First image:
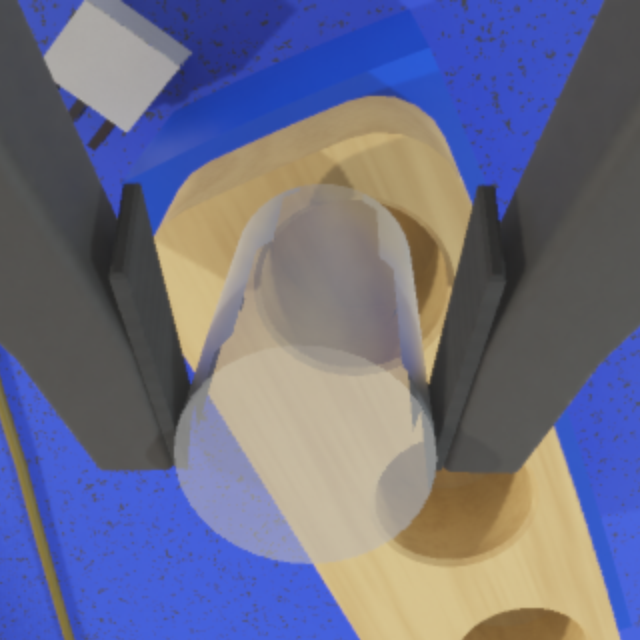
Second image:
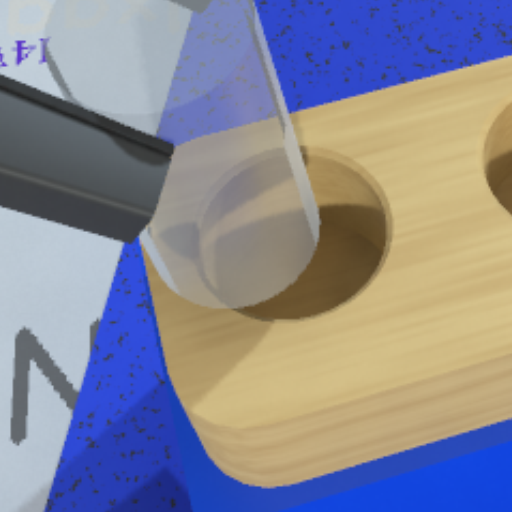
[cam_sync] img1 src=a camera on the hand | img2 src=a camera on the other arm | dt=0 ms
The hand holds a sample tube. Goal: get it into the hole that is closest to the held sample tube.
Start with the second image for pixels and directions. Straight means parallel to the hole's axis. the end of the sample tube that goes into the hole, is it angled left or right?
right

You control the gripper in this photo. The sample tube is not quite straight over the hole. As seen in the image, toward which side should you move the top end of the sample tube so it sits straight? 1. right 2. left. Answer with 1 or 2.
1

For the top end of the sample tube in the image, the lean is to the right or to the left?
left

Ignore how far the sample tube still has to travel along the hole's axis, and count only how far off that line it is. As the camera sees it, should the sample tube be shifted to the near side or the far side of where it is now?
the far side

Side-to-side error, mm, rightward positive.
-8.1 mm

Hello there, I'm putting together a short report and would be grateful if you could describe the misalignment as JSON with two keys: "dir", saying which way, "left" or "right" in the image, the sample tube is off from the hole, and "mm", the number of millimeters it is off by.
{"dir": "left", "mm": 8.1}
